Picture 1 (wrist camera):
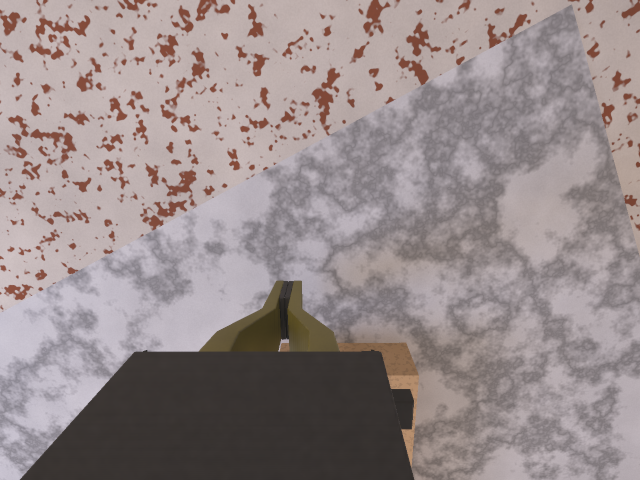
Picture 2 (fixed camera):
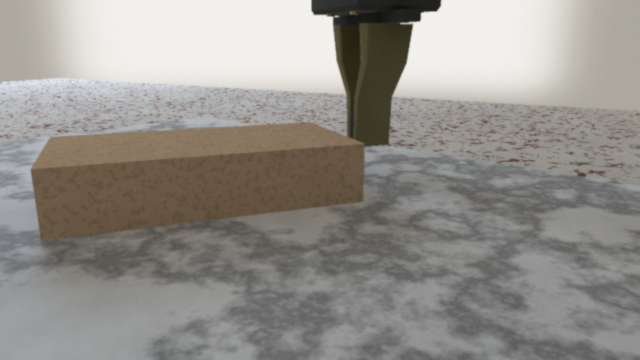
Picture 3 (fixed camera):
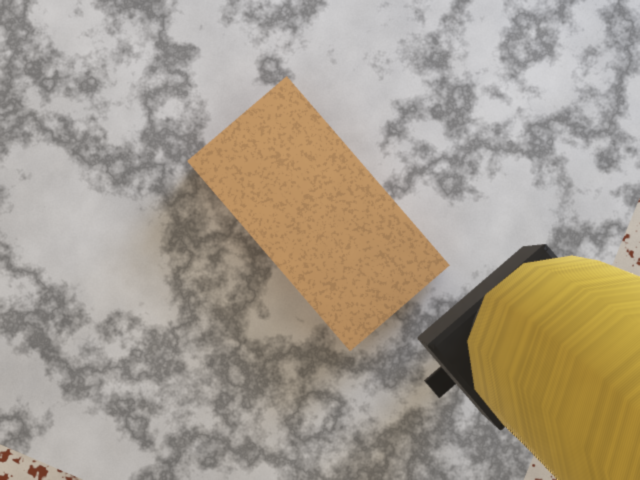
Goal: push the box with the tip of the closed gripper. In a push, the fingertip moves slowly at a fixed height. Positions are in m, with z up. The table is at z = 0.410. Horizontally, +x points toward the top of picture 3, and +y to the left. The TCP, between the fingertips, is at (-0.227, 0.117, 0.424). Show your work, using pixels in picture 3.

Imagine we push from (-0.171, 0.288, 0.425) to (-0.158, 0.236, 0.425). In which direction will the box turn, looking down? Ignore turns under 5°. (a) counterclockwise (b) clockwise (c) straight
Center of mass: (318, 214)
Path: (178, 223) to (268, 200)
Looking along the push, its line passes 0.015 m left of the center of mass.
Pushing on the left turns it clockwise.
Answer: b
